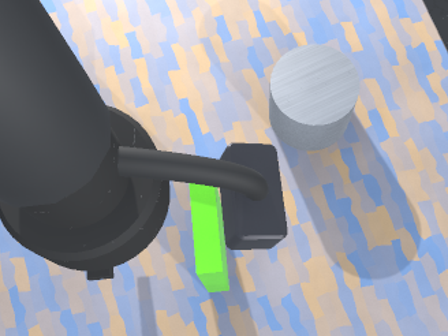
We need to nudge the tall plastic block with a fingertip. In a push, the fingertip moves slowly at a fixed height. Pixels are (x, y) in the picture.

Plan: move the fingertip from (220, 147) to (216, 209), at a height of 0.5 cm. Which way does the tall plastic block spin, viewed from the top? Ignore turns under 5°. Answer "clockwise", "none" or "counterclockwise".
none
